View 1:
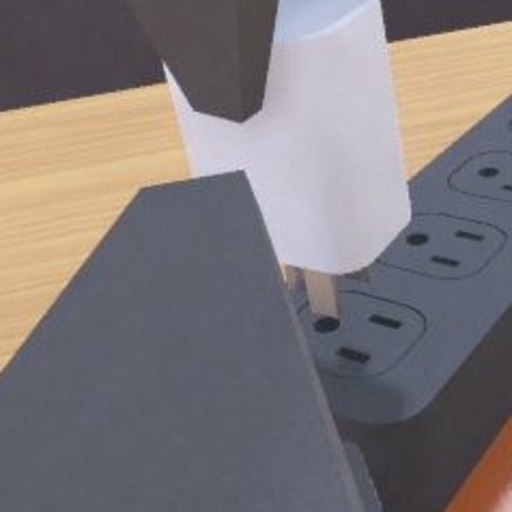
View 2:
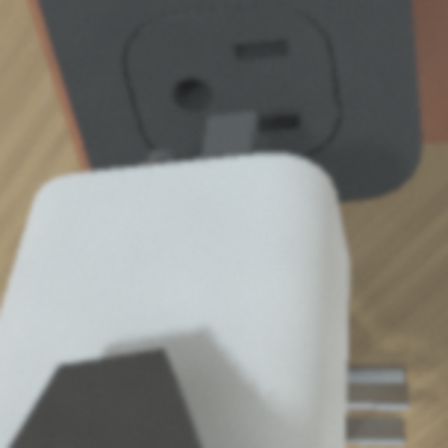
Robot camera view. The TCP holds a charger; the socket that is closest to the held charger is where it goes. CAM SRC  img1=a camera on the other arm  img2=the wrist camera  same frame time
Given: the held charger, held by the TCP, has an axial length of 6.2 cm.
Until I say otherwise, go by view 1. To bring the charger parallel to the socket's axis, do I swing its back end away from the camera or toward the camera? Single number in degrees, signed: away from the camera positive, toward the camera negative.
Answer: 1

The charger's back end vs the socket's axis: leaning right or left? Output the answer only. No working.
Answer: Left
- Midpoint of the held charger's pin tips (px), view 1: (322, 291)
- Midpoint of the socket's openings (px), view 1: (349, 331)
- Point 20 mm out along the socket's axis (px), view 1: (338, 250)
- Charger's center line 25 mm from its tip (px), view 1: (301, 187)
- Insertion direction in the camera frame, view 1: [0.10, 0.90, 0.42]
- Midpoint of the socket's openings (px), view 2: (232, 91)
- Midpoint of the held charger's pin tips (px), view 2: (206, 155)
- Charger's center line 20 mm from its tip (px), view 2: (188, 263)
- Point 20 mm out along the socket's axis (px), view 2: (221, 180)
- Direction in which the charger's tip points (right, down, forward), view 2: [0.08, -0.72, 0.69]
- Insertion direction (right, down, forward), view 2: [0.06, -0.68, 0.73]
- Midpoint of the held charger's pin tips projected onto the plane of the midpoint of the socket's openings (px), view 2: (213, 109)
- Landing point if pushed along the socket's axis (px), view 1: (328, 334)
